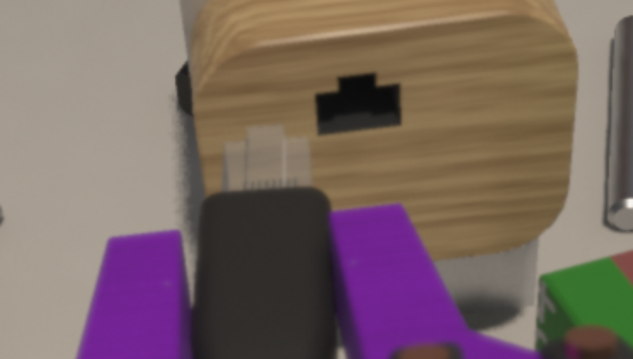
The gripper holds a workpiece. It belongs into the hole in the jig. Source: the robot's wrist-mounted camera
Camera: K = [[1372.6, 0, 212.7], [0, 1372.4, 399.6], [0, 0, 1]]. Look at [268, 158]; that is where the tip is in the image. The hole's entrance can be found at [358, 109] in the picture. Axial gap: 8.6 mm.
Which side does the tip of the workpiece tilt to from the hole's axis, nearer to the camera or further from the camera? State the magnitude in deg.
0°
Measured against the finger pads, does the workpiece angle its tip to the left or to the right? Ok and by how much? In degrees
5° right
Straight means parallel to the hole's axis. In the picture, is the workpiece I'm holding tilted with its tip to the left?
No
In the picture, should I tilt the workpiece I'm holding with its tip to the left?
Yes
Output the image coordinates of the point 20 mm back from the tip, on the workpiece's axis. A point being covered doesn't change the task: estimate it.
[266, 249]
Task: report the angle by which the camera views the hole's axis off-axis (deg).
33
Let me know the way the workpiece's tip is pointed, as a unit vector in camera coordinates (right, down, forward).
[0.04, -0.71, 0.70]
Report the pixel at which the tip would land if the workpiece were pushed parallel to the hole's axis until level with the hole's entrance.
[263, 123]
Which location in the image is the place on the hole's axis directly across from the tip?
[366, 143]
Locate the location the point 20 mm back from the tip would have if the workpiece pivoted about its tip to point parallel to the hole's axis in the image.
[280, 247]
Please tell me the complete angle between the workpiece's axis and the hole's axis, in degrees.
5
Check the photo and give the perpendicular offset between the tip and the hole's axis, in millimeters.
13.5
